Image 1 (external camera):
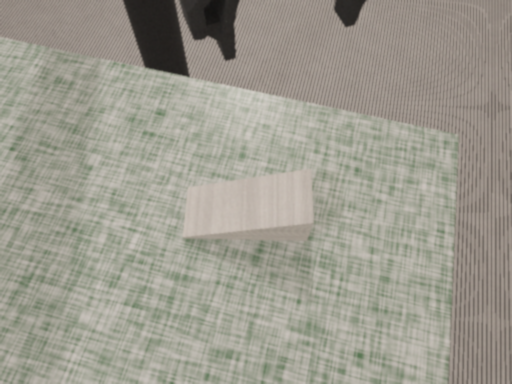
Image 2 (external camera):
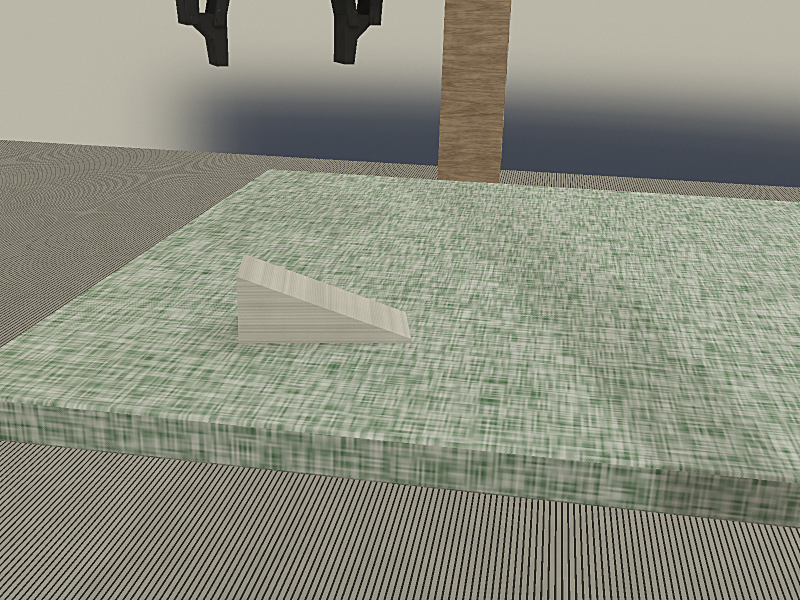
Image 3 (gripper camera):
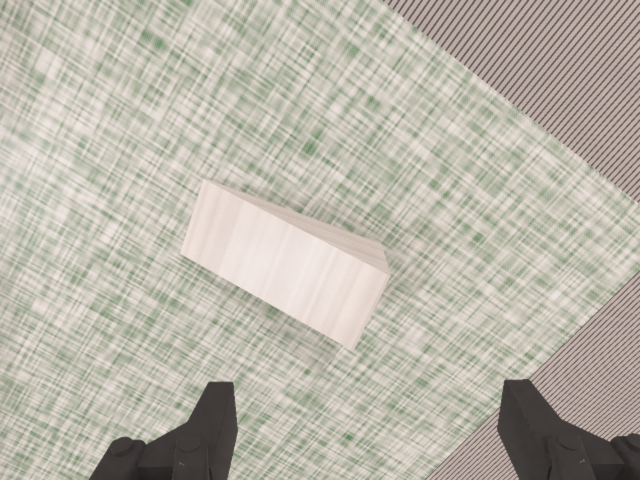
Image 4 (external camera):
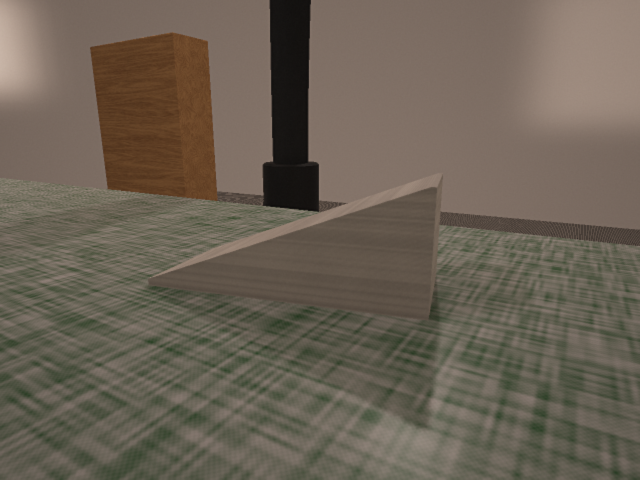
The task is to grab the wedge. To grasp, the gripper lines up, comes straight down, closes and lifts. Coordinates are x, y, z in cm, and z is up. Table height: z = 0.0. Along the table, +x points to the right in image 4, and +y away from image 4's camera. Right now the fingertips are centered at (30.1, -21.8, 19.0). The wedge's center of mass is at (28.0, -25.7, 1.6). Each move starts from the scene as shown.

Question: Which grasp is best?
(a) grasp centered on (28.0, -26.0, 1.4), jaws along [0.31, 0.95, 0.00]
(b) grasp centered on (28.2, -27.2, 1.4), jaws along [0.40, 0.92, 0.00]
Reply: (a)
